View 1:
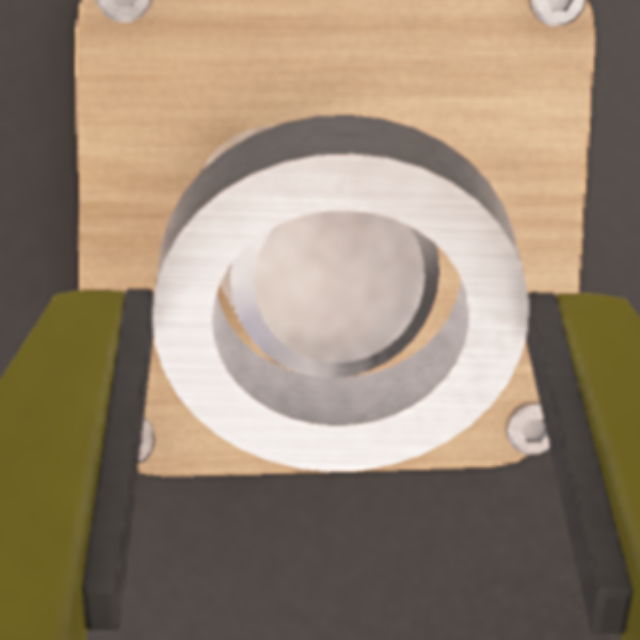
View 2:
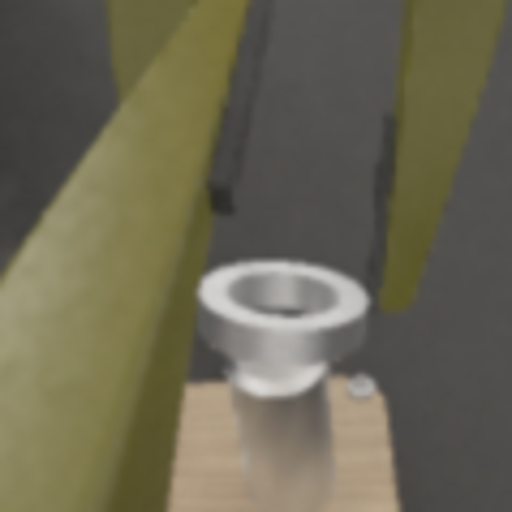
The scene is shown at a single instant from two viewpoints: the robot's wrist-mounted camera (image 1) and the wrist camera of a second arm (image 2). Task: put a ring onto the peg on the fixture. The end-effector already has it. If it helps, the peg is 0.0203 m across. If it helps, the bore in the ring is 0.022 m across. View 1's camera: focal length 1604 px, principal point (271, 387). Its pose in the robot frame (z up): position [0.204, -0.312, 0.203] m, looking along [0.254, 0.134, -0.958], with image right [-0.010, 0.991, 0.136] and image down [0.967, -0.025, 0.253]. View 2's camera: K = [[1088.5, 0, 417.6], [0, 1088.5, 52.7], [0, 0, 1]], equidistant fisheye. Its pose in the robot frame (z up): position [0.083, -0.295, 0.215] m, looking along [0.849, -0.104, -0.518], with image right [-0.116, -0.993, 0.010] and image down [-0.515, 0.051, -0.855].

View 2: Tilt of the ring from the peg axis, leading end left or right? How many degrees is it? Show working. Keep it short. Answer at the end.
Leading end at (281, 329)
10 mm back along its center line: (284, 282)
If it were straight, that would be at (277, 292)
The difference has a component of 7.9 px right
At about 5.32 px/mm, that's 7.9 / 5.32 = 1.5 mm
Its tail end leans asin(1.5 / 10) = 9° that way, so its leading end points left
Final answer: 9° left

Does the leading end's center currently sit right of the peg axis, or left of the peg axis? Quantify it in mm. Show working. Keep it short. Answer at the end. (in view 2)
Leading end at (281, 329), peg at (275, 351)
Gap along the axis ≈ 7.8 mm
Pushed straight on, it lands at (283, 357)
Its miss has a component of 7.8 px right
Scale that way ≈ 5.06 px/mm
Offset = 7.8 / 5.06 = 1.5 mm
Final answer: 1.5 mm right

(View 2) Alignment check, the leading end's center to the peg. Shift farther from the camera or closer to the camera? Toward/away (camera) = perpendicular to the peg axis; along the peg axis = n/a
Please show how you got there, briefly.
View 2: leading end at (281, 329), peg at (275, 351)
View 1: leading end at (337, 276), peg at (339, 279)
Let g be the gap along the axis, d the offset away from view 2's camera, and s the offset to the right in view 2
s ≈ 1.5 mm
In view 2 it looks 4.0 mm out along the axis: 0.69 g + 0.73 d = 4.0
In view 1 it looks 0.0 mm across the axis (right is positive): -0.64 d - 0.76 s = 0.0
Solving: g = 7.7 mm, d = -1.8 mm
Final answer: farther

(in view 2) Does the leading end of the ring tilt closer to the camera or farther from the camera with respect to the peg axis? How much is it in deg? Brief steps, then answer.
Leading end at (281, 329)
10 mm back along its center line: (284, 282)
If it were straight, that would be at (277, 292)
The difference has a component of 12.5 px farther from the camera
At about 3.64 px/mm, that's 12.5 / 3.64 = 3.4 mm
Its tail end leans asin(3.4 / 10) = 20° that way, so its leading end points closer to the camera
Final answer: 20° closer
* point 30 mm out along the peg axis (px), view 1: (409, 353)
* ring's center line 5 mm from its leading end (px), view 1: (339, 306)
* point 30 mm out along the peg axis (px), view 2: (263, 237)
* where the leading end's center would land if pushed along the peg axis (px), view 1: (323, 261)
